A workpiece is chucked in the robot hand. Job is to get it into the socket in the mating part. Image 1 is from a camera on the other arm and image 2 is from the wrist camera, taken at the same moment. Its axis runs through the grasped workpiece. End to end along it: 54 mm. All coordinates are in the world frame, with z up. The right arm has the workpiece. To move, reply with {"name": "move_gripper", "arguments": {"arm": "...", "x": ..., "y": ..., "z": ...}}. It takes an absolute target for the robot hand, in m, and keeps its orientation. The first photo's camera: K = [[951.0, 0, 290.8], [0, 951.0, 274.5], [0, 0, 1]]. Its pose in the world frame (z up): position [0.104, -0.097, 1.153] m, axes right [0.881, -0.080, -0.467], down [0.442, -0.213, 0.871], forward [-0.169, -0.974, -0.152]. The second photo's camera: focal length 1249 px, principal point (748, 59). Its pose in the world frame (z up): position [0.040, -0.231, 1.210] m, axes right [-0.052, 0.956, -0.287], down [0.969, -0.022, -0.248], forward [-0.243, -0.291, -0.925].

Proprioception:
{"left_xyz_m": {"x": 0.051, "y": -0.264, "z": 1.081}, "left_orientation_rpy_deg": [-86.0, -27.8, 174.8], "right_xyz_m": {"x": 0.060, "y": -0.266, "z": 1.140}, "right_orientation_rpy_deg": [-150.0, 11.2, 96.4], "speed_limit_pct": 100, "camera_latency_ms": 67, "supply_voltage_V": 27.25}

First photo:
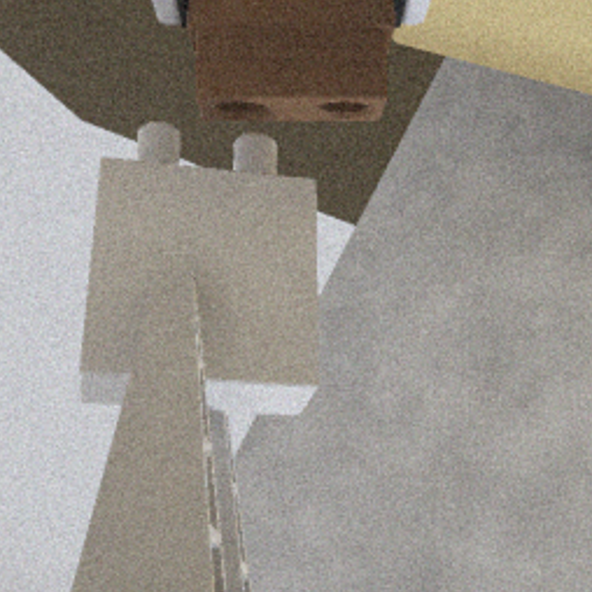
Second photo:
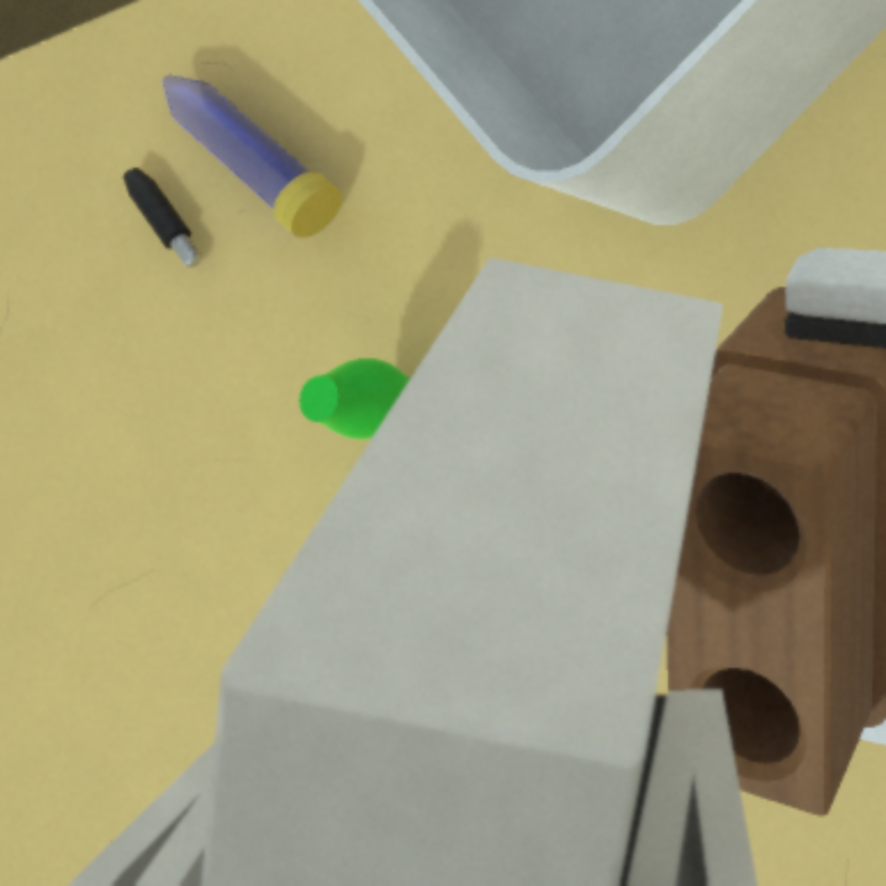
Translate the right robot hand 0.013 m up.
{"name": "move_gripper", "arguments": {"arm": "right", "x": 0.060, "y": -0.266, "z": 1.153}}
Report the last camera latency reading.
67 ms
